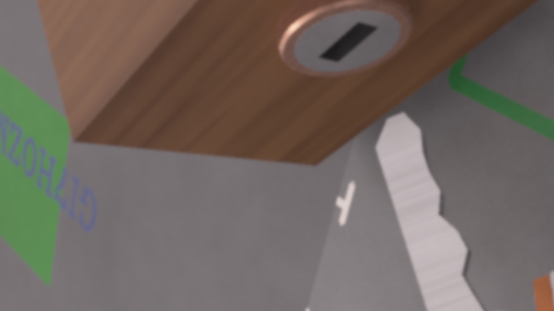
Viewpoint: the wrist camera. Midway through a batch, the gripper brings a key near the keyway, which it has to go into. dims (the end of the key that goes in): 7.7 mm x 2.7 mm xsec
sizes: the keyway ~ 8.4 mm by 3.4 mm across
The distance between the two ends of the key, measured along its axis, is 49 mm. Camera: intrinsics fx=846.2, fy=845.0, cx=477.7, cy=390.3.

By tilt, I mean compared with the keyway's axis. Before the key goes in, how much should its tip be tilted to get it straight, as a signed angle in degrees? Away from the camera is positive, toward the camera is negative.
+2°
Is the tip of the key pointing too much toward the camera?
Yes
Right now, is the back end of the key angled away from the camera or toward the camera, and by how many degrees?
Away from the camera, 2 degrees
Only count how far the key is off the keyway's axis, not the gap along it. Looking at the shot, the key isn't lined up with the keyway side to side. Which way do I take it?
Left
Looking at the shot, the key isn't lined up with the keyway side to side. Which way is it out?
Right
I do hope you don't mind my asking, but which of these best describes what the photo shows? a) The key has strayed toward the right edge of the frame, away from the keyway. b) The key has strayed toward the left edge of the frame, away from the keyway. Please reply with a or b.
a
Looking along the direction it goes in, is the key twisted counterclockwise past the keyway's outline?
No.
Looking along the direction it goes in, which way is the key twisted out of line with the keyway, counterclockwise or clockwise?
It's twisted 30° clockwise out of line.
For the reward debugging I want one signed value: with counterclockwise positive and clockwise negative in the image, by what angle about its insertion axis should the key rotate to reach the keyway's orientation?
30°
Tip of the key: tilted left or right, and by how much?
Left by 2°
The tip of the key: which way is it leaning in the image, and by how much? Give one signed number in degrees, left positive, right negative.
2°
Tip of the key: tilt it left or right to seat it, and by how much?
Right by 2°
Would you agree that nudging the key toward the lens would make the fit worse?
No
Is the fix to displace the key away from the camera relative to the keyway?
No
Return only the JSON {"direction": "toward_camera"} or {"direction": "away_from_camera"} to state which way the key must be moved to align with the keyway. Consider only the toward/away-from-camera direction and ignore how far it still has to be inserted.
{"direction": "toward_camera"}
